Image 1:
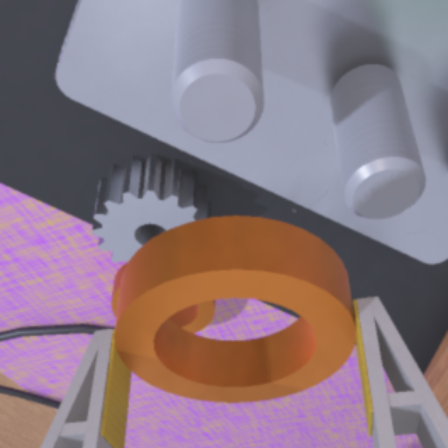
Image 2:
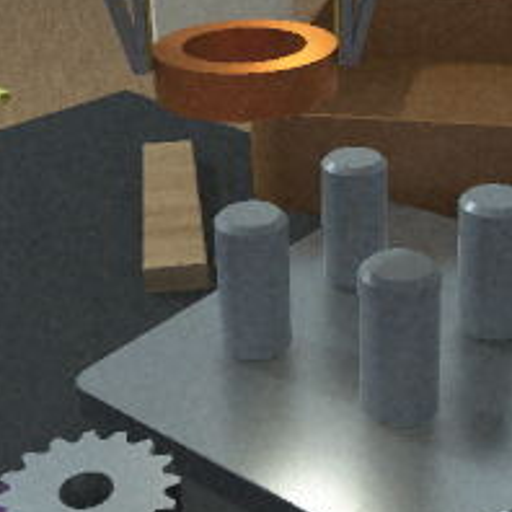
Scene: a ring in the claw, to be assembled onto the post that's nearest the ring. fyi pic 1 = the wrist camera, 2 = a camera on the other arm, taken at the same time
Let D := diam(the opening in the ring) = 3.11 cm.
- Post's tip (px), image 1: [217, 109]
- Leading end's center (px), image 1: [234, 298]
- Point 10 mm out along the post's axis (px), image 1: [217, 139]
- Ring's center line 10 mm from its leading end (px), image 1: [234, 339]
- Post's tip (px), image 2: [250, 213]
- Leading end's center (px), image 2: [246, 90]
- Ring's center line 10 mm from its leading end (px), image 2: [244, 52]
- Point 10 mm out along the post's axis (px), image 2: [249, 180]
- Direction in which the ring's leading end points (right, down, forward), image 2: [0.03, 0.95, 0.32]
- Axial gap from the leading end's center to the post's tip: 41.0 mm
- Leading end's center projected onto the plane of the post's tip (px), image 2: [253, 237]
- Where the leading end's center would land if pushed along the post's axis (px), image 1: [232, 161]
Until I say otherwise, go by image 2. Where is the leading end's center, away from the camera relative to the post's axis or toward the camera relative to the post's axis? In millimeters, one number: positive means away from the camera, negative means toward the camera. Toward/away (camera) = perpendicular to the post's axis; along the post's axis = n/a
-14.4
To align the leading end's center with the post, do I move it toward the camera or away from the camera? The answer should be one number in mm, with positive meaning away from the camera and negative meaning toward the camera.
+14.4
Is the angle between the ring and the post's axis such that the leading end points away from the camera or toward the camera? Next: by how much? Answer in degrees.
0°
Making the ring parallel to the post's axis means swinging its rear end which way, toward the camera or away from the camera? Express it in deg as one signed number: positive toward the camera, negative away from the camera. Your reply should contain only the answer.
0
